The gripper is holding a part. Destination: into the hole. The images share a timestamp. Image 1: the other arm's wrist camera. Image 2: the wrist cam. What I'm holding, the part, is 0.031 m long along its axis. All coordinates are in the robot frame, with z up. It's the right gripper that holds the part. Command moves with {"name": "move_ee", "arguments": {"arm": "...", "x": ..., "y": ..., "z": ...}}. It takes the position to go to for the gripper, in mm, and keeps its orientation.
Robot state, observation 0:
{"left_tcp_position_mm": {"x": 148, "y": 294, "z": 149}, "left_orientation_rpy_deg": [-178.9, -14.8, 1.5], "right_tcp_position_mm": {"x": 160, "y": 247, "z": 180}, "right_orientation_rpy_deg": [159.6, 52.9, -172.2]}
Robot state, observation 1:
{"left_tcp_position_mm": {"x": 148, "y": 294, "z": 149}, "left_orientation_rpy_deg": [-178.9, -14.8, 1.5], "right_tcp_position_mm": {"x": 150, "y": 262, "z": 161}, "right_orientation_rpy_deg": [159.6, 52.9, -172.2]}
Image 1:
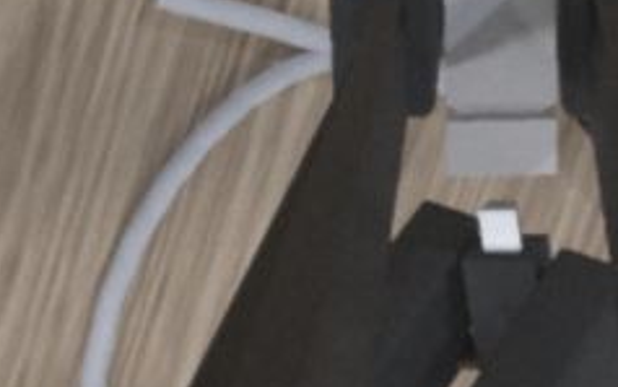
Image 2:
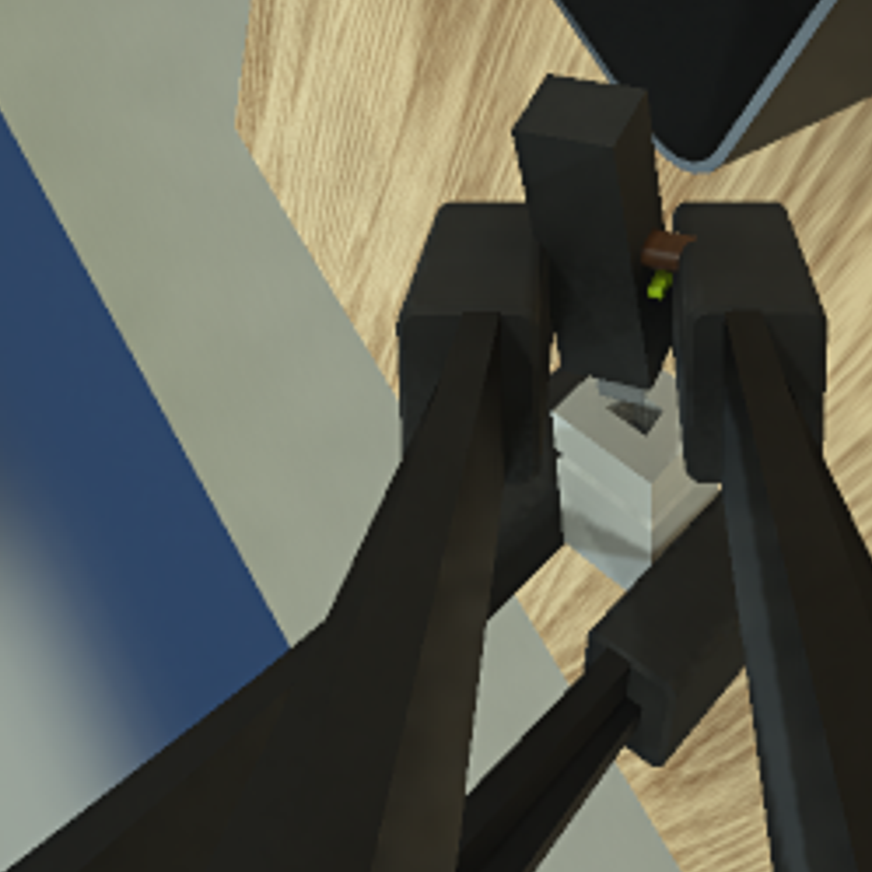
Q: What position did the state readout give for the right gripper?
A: {"x": 150, "y": 262, "z": 161}
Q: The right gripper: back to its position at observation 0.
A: {"name": "move_ee", "arguments": {"arm": "right", "x": 160, "y": 247, "z": 180}}
